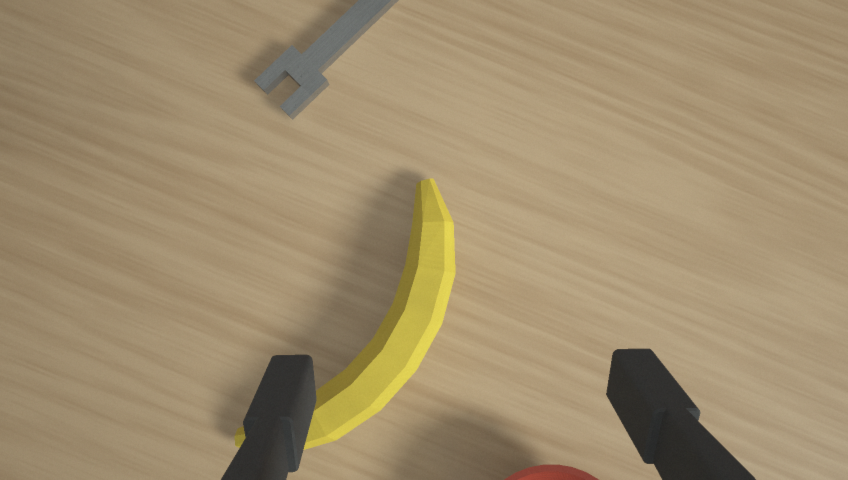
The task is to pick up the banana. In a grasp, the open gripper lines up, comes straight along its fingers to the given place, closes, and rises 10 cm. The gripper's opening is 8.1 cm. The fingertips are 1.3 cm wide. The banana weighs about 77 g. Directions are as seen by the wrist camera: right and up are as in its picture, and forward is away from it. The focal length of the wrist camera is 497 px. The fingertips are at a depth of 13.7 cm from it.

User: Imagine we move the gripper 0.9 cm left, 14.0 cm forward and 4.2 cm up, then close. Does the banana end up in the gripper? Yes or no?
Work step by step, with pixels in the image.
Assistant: Open fingertips: (353, 232) and (498, 230)
Their height above the table: 1.0 cm
Way in: clear.
The fingers overlap it by 1.7 cm from their tips.
Width at the pads: 2.4 cm
Once gripped, the pads press on it about 5° from head-on.
Weight: about 77 g
Center of mass: (379, 342)
The pads can hold that.
Answer: Yes

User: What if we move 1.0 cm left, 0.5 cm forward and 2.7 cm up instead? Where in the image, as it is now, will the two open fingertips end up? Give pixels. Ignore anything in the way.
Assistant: (282, 279) and (566, 275)
